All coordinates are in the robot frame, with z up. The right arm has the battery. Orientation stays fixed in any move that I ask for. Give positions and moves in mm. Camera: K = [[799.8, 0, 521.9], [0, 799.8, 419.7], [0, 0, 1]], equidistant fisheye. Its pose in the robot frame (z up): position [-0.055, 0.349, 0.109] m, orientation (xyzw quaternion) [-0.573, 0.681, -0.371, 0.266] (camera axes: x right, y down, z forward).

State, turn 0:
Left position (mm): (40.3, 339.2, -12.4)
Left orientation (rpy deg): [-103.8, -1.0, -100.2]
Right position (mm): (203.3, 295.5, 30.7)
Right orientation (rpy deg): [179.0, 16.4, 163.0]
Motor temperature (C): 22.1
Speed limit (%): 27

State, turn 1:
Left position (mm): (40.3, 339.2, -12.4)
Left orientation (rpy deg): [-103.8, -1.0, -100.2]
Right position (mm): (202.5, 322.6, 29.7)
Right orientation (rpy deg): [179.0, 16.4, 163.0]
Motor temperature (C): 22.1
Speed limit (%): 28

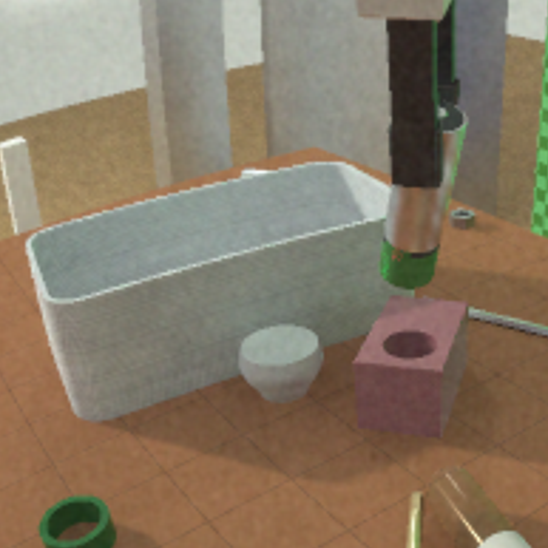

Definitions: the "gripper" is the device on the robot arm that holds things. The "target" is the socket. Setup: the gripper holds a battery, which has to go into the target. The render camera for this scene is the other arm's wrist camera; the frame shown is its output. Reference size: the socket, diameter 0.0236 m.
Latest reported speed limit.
28%
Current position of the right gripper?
(202.5, 322.6, 29.7)
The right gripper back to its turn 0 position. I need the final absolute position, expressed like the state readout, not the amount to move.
(203.3, 295.5, 30.7)
